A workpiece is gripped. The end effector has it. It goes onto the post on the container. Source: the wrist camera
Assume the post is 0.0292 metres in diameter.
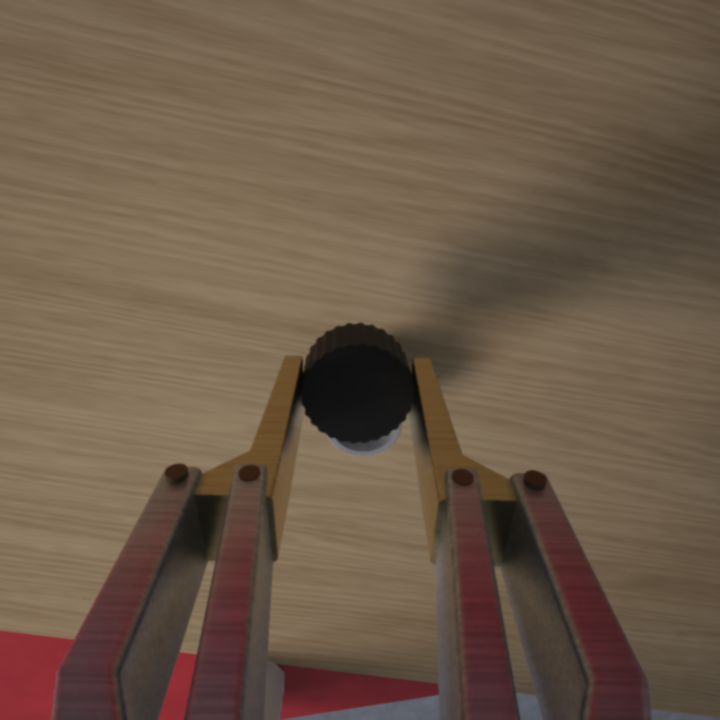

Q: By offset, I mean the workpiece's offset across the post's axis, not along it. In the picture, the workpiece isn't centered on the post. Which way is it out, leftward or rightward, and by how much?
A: Leftward, 2.6 mm
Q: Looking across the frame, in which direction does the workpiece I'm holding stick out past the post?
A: To the left.
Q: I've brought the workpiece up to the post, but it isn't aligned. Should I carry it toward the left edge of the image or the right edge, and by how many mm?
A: The right edge, 2.6 mm
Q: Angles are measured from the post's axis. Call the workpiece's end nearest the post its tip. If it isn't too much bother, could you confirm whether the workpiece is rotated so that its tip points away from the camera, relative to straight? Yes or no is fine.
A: Yes
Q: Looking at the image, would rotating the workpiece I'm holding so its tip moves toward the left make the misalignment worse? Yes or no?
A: Yes
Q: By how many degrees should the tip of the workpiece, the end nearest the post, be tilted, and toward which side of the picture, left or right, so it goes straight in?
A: 2° to the right
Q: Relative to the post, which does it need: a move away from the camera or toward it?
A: away
